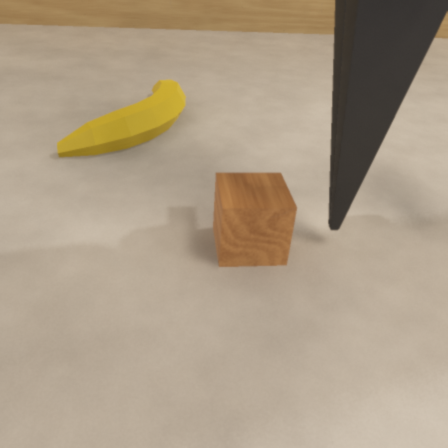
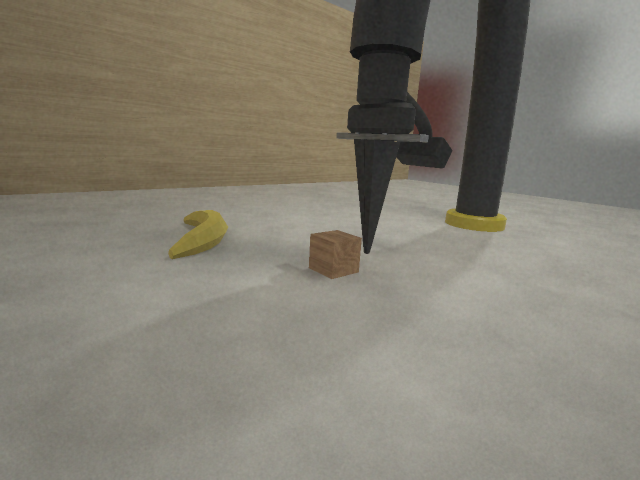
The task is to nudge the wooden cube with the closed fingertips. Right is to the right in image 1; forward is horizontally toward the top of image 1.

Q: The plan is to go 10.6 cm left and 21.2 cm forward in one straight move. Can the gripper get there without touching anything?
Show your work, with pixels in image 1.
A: Path of the gripper's tip: (333, 228) to (170, 91)
Height above the table: 1.0 cm to 1.0 cm
After 19.3 cm, a finger hits the banana at (185, 103).
Answer: No.
